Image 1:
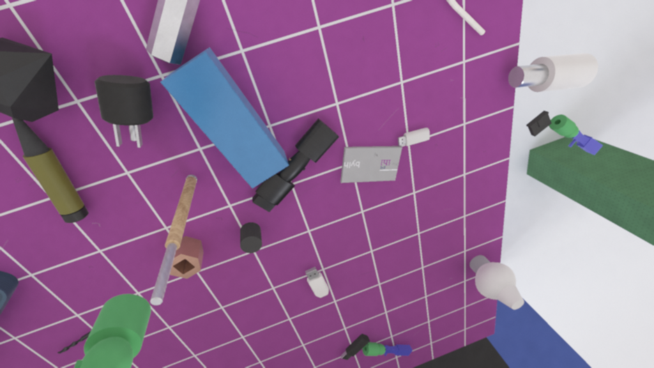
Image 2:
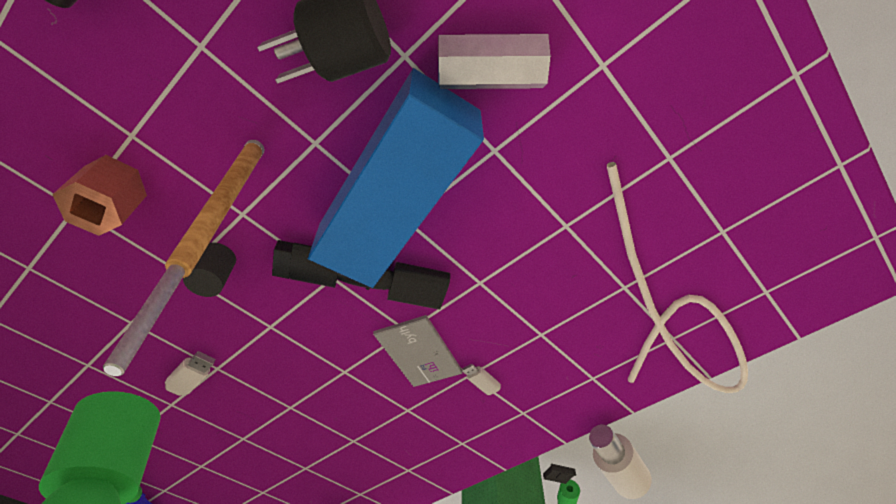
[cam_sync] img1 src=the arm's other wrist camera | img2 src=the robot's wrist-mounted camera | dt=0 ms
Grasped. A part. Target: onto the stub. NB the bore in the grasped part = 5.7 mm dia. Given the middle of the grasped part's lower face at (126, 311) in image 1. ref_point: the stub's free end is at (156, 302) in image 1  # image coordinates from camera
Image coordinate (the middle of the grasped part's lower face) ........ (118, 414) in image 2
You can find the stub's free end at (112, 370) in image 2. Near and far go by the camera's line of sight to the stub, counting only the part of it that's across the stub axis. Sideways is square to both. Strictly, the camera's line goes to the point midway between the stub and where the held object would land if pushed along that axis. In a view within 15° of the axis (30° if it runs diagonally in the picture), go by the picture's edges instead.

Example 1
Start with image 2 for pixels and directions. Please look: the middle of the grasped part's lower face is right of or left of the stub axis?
right

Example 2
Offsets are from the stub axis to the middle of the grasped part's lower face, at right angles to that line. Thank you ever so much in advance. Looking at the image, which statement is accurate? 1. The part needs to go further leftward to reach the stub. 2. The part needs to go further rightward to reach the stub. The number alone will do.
1

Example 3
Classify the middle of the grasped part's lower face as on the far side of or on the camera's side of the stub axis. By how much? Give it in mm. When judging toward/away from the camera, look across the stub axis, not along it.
camera's side, 17.9 mm

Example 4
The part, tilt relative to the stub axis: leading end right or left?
left

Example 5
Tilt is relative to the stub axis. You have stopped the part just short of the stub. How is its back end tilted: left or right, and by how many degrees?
Right, 8°

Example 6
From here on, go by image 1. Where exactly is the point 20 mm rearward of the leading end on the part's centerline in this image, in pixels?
(111, 353)

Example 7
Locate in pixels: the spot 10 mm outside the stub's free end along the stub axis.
(151, 319)

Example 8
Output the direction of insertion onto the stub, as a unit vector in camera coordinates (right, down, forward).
[-0.24, -0.48, 0.85]

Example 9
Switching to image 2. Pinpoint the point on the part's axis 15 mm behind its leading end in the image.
(94, 477)

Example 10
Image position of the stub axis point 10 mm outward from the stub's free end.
(92, 402)

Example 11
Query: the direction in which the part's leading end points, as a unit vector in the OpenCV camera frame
[-0.17, -0.61, 0.77]

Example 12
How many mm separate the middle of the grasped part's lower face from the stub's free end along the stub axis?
20.2 mm

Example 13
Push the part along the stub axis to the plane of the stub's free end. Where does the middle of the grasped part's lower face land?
(158, 345)

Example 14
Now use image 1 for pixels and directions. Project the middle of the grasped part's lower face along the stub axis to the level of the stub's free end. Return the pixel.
(140, 274)
